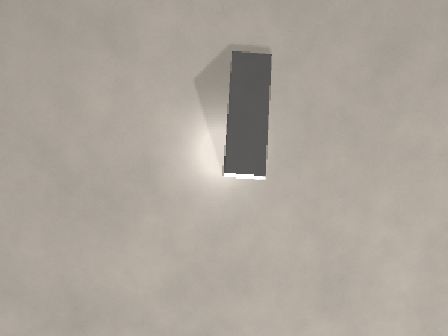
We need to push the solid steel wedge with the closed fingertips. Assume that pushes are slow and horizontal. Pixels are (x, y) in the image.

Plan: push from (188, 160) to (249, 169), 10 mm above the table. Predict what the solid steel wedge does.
It slides, and turns counterclockwise by about 50° (seen from above).
